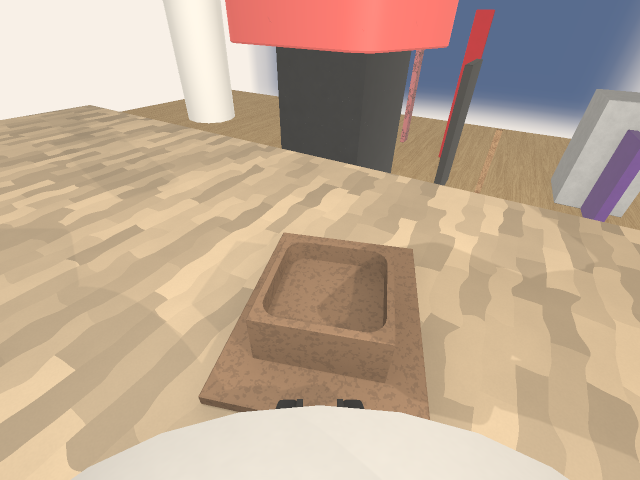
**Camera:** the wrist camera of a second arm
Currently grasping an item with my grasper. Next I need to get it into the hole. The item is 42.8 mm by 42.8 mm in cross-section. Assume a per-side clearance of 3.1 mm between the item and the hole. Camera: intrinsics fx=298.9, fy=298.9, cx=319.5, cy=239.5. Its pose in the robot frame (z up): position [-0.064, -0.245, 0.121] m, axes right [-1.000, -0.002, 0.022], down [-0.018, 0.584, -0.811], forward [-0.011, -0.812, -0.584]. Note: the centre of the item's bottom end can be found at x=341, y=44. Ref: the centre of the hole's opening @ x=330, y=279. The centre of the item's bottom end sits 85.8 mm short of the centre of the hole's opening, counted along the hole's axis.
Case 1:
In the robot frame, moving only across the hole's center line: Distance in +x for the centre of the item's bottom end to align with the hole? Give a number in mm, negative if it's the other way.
-0.7
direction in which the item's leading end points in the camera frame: [-0.02, 0.81, 0.58]
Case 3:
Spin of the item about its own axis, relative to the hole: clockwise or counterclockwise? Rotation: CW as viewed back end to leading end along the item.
clockwise
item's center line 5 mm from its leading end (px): x=343, y=20
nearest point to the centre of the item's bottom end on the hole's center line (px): x=343, y=44
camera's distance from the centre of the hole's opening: 13.1 cm
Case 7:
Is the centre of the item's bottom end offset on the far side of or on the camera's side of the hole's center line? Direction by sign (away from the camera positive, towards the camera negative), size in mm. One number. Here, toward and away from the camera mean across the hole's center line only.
-3.3
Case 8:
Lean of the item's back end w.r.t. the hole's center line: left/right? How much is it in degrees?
0 degrees
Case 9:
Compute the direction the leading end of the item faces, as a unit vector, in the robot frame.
[0.00, 0.00, -1.00]
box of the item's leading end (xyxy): [221, 39, 453, 54]
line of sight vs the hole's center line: 47 degrees
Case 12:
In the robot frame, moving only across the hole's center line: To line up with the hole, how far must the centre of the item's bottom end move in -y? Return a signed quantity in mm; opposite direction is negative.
+3.3
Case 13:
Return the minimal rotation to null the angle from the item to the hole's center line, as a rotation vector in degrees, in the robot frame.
[0, 0, 0]
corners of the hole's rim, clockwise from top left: x=290, y=240, x=387, y=253, x=386, y=335, x=256, y=313
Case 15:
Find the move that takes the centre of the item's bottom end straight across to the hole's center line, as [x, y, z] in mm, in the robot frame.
[-0.7, -3.3, 0.0]
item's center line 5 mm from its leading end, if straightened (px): x=343, y=20
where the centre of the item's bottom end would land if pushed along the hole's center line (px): x=328, y=285
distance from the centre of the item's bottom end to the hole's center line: 3.3 mm
